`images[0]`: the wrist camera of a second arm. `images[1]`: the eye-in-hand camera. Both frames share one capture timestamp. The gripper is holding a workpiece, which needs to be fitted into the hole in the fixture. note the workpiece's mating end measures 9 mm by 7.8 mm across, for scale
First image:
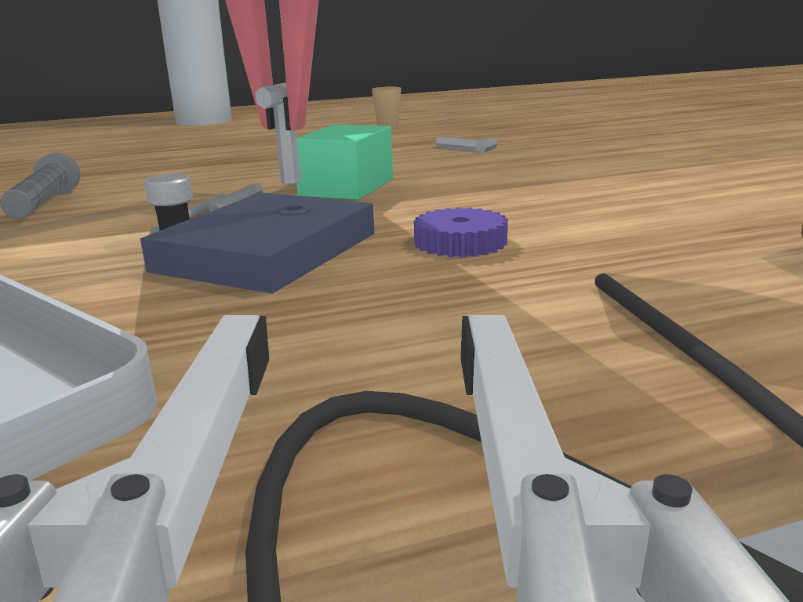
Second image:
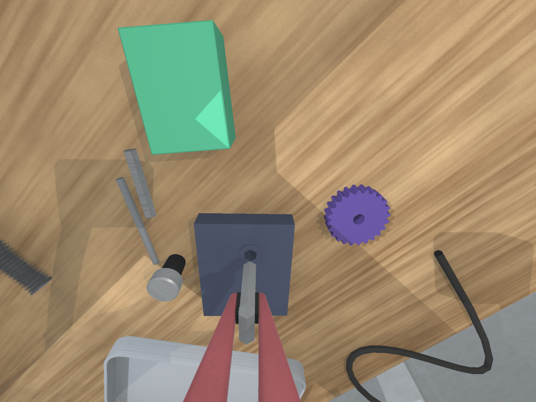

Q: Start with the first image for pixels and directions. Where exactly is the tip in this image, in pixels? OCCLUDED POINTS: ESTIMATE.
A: x=290, y=182
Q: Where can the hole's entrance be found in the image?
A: x=292, y=207
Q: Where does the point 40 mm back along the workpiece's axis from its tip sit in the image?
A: x=282, y=92
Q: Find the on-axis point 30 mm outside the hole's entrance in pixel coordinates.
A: x=286, y=142
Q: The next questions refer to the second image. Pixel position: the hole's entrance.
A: x=250, y=255
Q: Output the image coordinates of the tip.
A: x=249, y=266
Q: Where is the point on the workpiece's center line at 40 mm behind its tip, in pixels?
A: x=246, y=318
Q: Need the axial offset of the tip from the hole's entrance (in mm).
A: 11.8 mm
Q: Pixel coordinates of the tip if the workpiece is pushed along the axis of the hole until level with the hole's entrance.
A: x=250, y=255
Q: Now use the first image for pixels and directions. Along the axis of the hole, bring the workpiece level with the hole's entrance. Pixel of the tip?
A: x=293, y=208
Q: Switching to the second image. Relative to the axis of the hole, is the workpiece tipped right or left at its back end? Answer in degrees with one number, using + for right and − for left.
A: 0
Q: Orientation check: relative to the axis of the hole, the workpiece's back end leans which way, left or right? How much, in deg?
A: 0 degrees
